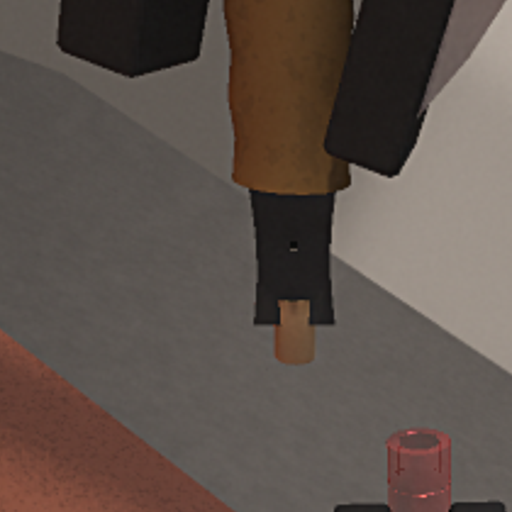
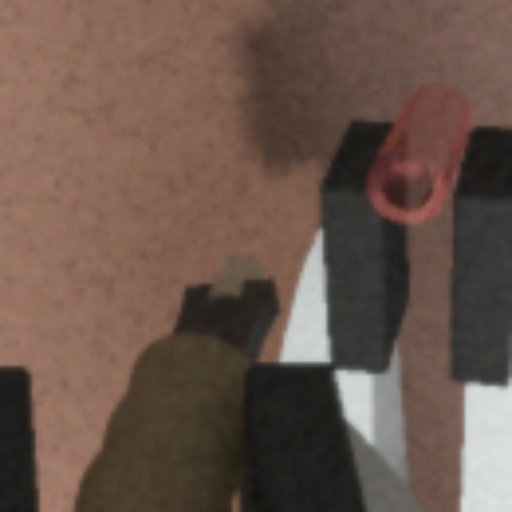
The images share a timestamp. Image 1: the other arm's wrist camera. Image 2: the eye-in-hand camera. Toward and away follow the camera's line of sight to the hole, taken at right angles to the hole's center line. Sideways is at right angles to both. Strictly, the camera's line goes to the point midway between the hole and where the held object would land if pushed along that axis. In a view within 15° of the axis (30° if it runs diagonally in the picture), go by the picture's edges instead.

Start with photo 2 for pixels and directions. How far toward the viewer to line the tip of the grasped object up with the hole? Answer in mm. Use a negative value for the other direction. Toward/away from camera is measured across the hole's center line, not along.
11
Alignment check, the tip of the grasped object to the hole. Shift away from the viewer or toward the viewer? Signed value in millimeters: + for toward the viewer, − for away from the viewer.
11
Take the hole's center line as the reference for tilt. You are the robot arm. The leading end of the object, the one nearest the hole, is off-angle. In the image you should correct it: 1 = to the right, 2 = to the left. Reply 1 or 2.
1
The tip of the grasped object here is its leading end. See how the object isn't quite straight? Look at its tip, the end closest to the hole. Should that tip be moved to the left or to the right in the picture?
Right
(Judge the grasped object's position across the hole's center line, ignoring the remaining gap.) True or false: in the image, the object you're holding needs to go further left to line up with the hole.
False
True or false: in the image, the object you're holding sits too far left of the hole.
True
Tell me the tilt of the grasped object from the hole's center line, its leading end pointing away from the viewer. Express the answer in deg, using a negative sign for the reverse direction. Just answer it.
-3
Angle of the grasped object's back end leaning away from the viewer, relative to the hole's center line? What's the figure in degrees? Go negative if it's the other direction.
3
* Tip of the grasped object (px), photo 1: [295, 356]
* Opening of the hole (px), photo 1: [418, 440]
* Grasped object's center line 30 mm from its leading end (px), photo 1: [290, 88]
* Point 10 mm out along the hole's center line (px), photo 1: [417, 370]
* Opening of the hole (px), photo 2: [406, 186]
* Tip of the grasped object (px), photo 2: [242, 272]
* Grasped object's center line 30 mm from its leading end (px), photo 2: [173, 454]
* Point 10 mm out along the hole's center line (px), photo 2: [390, 222]
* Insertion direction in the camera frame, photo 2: [0.30, -0.43, 0.85]
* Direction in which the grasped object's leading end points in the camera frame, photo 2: [0.22, -0.52, 0.83]
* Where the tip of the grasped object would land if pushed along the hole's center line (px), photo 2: [275, 221]
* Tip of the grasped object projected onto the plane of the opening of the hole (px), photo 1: [303, 459]
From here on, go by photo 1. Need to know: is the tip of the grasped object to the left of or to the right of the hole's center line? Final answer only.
Left
